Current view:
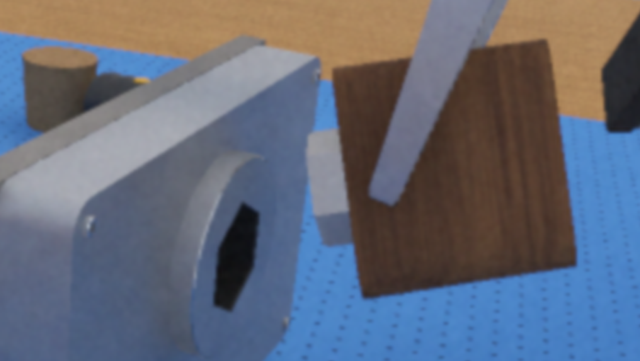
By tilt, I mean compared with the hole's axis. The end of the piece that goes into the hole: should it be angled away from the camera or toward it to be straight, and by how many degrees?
Away from the camera, 9°

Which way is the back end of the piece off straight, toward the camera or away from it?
Away from the camera, by 9°.

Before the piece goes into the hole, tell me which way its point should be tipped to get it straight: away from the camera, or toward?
Away

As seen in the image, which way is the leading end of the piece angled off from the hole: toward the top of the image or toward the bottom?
bottom

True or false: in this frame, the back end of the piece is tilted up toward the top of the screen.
True

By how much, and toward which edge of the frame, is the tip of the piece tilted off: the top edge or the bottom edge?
22° toward the bottom edge

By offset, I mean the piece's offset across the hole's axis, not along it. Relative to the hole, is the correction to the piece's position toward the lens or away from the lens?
Toward the lens

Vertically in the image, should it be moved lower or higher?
Lower

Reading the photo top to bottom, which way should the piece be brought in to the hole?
Toward the bottom

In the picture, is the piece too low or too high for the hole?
It's too high in the picture.
